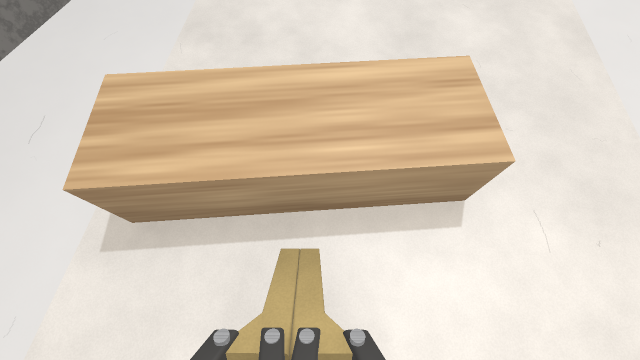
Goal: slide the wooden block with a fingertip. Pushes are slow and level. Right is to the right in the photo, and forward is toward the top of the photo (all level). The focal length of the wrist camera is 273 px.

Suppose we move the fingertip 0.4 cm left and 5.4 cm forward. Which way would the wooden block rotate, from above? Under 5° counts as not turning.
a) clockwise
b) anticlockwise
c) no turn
c
